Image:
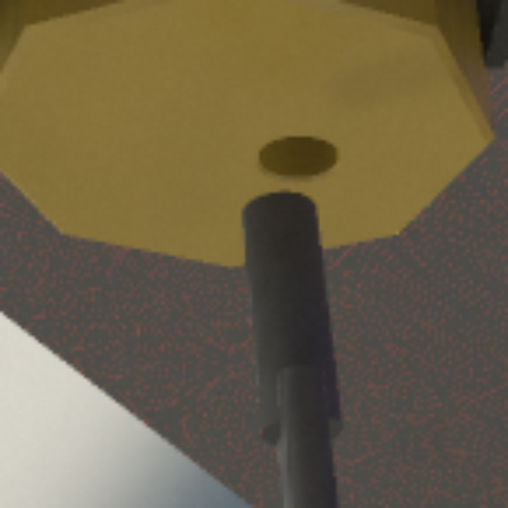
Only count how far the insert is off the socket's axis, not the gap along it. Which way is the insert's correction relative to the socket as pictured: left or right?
Right

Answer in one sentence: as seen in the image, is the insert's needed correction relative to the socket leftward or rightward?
Its needed correction is rightward.

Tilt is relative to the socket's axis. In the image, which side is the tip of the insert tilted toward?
Left

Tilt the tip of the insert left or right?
Right

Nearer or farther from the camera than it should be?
nearer

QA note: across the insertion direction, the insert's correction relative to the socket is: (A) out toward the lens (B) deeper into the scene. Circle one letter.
B
